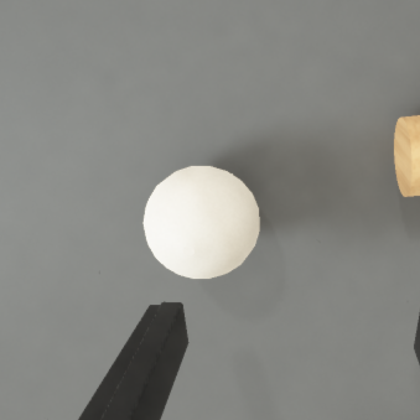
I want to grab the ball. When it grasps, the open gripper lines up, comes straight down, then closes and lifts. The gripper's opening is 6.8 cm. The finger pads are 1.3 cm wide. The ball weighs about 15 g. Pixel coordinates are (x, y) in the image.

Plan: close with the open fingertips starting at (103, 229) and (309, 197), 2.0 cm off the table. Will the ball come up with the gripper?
Yes.
